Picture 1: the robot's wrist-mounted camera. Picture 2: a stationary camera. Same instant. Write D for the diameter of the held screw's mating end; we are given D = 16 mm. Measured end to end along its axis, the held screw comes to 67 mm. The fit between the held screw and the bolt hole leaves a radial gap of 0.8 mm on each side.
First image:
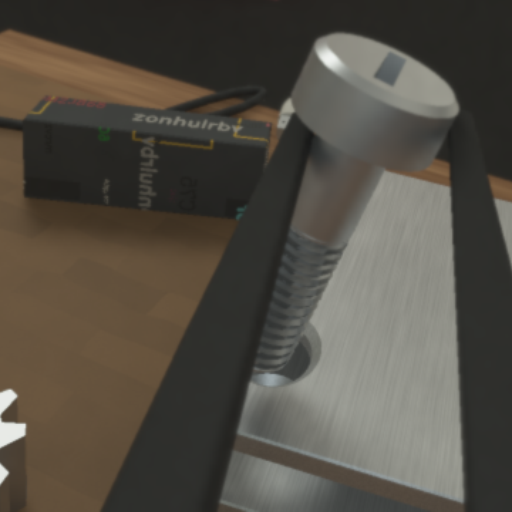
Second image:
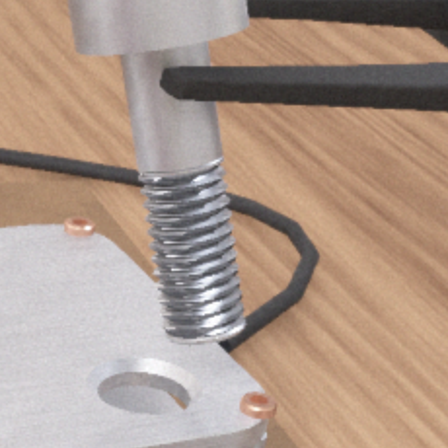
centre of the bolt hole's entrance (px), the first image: [275, 346]
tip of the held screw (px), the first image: [256, 343]
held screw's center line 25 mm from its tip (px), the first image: [303, 247]
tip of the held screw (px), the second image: [205, 331]
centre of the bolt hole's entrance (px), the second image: [145, 385]
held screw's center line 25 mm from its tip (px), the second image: [186, 201]
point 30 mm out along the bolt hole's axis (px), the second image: [162, 238]
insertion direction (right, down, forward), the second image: [-0.11, 0.87, 0.49]
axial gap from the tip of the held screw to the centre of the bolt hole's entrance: 10.7 mm
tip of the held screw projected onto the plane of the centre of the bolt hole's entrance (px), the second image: [198, 381]
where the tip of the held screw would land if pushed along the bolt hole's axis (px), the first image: [251, 381]
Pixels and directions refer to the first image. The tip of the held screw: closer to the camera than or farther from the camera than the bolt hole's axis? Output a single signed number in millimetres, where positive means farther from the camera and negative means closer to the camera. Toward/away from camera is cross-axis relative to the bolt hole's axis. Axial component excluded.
-9.7
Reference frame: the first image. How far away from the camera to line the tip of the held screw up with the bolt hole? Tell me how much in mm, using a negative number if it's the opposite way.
9.7
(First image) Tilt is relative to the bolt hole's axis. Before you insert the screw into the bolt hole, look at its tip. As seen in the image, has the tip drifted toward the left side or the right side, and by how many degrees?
The left side, 16 degrees
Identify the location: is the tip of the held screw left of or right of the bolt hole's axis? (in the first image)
left
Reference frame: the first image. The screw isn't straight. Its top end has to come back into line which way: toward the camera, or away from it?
toward
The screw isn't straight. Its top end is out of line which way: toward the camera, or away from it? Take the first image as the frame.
away
